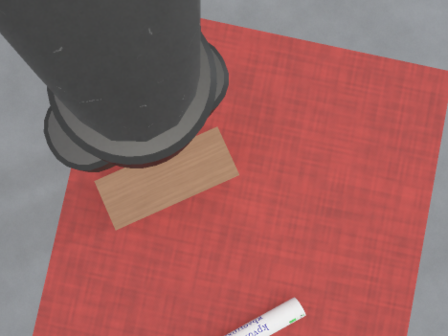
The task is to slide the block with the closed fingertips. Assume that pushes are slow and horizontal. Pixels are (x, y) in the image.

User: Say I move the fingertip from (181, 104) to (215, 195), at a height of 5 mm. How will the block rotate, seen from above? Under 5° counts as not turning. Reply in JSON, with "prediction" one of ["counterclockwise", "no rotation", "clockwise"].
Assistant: {"prediction": "clockwise"}
